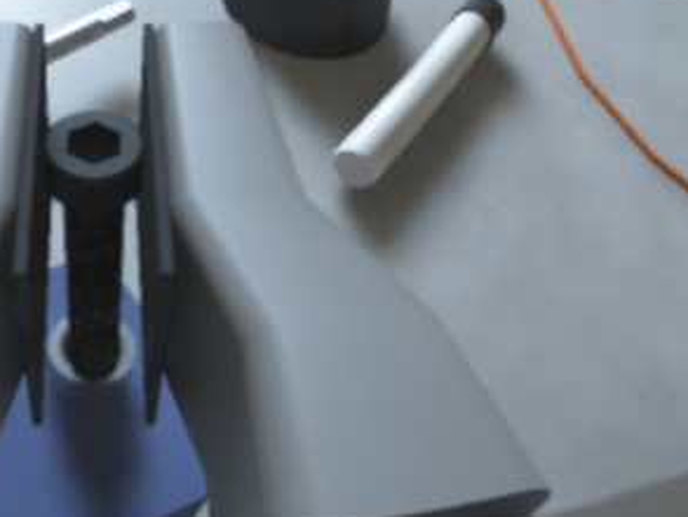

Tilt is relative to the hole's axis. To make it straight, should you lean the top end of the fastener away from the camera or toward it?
toward
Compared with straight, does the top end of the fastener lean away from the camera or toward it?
away
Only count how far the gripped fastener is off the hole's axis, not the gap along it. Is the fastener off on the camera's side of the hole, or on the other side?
the camera's side
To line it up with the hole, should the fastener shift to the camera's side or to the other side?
the other side
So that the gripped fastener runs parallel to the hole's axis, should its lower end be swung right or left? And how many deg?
left, 5°
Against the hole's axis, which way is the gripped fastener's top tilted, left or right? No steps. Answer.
left
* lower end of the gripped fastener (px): (93, 361)
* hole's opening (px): (92, 346)
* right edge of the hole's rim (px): (121, 351)
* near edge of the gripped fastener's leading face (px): (90, 382)
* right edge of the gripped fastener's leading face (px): (118, 364)
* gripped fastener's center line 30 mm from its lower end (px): (93, 207)
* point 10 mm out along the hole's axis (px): (99, 308)
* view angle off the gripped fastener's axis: 29°
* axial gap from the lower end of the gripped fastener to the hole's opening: 2.0 mm
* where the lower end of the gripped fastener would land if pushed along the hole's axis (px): (92, 368)
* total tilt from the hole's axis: 6°
